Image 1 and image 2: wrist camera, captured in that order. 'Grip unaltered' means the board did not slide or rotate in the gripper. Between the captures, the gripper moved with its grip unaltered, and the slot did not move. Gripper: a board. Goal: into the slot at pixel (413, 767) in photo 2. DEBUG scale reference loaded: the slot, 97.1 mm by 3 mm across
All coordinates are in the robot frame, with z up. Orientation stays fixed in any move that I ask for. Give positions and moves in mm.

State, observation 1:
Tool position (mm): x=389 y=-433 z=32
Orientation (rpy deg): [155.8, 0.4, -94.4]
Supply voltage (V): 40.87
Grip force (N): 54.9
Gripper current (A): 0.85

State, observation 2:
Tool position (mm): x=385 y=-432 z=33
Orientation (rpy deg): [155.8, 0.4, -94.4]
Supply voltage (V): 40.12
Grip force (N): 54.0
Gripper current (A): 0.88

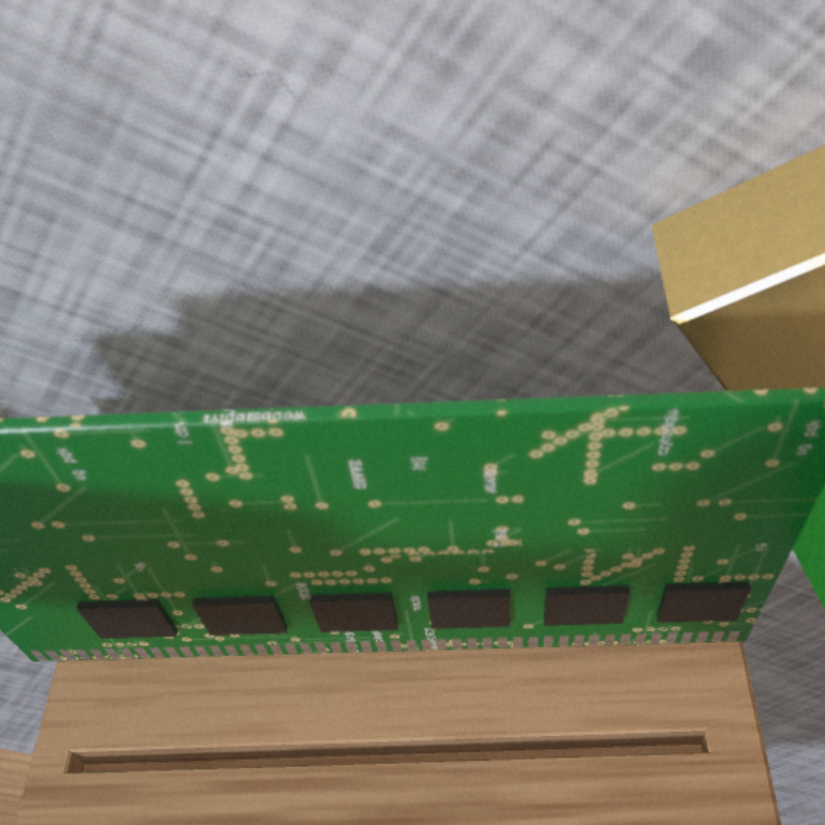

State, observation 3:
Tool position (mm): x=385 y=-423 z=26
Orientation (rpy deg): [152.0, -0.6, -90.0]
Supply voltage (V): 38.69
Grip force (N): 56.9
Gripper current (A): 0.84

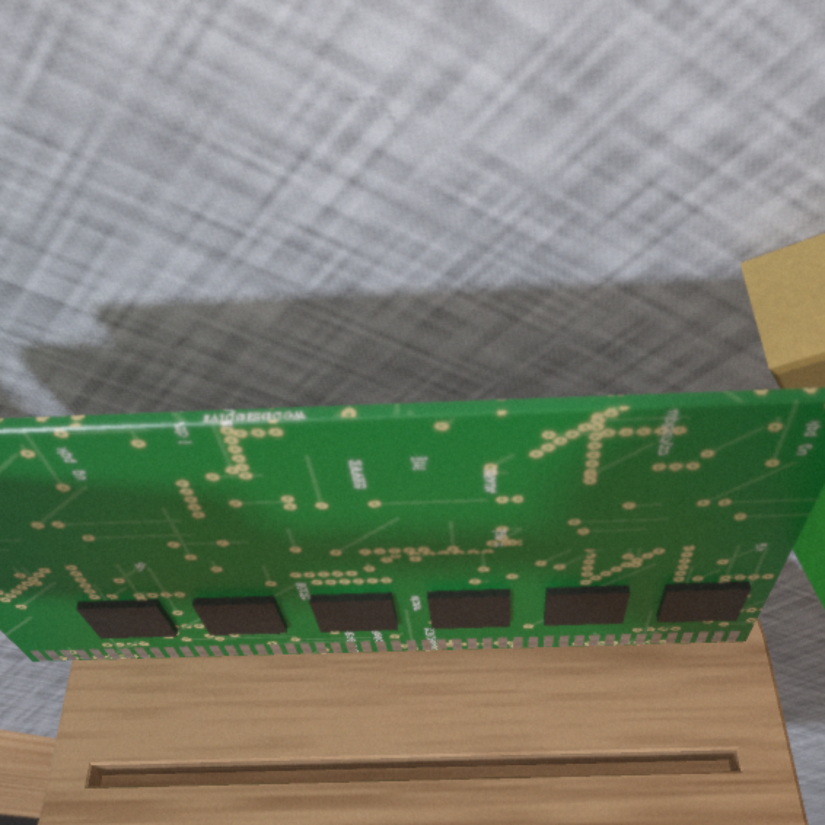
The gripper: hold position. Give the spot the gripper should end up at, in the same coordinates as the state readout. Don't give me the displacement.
x=385 y=-423 z=26
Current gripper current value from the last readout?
0.84 A
